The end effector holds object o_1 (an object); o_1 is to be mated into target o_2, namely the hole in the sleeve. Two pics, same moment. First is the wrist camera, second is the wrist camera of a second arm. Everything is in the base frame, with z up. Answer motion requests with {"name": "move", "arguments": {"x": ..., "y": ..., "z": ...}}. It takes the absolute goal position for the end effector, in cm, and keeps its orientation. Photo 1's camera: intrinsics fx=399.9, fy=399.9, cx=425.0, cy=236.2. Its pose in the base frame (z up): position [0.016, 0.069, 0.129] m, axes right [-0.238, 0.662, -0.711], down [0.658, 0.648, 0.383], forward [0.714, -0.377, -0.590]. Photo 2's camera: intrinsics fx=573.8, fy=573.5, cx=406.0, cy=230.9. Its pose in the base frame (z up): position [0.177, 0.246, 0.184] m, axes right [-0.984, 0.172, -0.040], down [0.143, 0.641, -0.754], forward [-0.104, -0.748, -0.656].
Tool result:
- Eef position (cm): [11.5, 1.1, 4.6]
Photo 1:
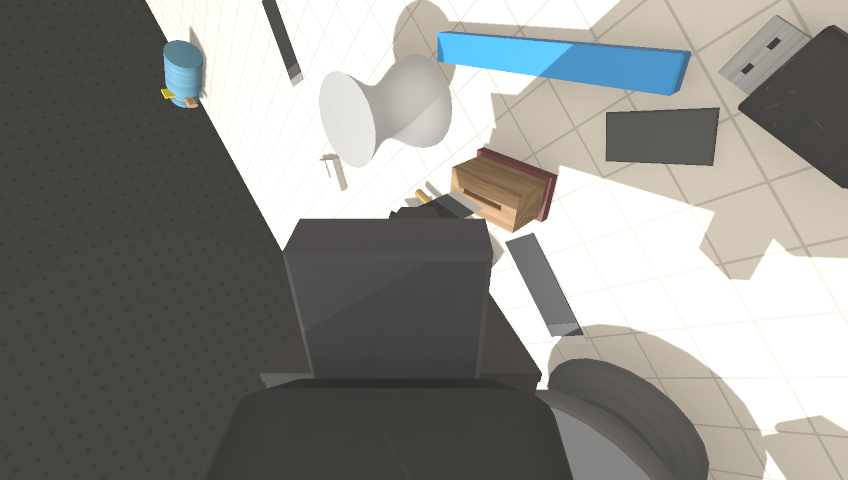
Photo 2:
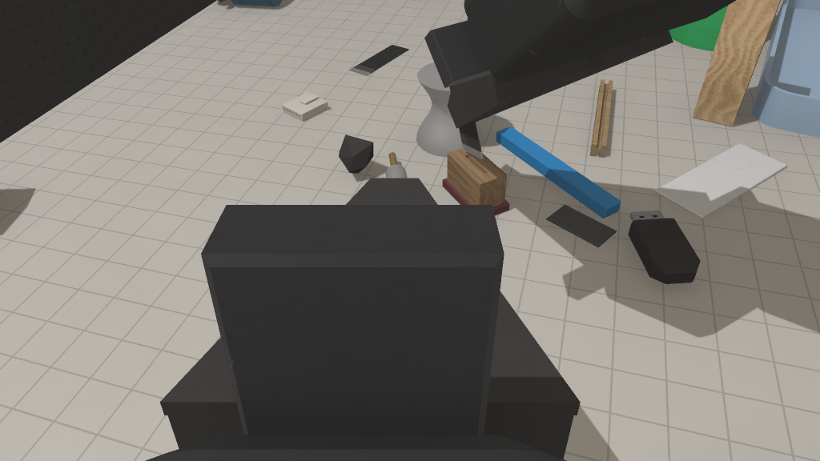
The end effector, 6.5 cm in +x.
{"name": "move", "arguments": {"x": 18.0, "y": 1.1, "z": 4.6}}
